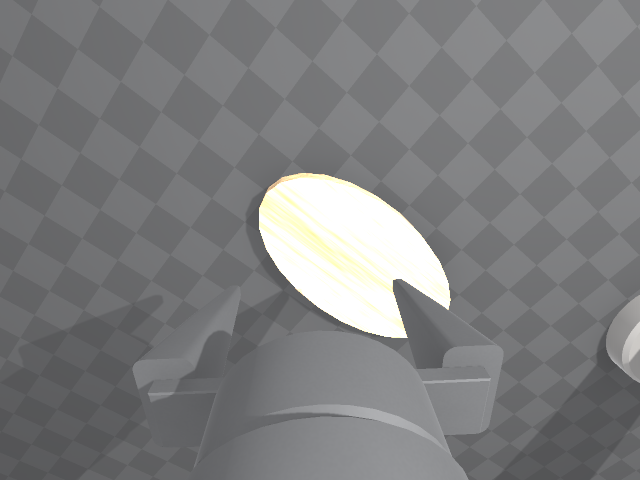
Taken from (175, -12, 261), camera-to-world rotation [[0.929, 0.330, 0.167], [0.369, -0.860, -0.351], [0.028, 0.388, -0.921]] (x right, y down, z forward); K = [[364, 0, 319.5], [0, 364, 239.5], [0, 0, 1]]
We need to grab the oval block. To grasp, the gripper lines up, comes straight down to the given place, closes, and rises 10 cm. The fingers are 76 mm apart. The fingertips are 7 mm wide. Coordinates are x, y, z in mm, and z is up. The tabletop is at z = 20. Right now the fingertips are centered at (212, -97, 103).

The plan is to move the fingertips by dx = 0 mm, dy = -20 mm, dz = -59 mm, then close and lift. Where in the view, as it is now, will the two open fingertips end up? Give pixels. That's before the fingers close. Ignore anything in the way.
(246, 268) and (360, 264)

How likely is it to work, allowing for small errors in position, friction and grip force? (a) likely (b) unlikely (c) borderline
b

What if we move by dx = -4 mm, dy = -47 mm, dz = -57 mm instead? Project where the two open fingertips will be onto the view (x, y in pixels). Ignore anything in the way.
(228, 301) and (339, 297)

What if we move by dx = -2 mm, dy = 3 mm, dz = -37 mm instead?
(250, 253) and (378, 248)
